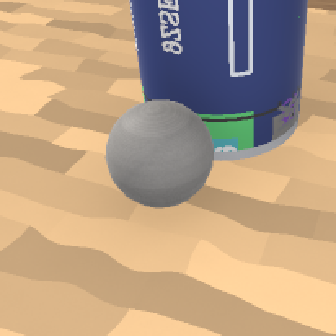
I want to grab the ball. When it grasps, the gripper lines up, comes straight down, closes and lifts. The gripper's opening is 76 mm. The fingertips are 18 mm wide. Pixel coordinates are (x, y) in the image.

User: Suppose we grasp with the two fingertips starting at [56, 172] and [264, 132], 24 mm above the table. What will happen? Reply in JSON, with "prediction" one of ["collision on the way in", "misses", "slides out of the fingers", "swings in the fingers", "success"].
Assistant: {"prediction": "success"}
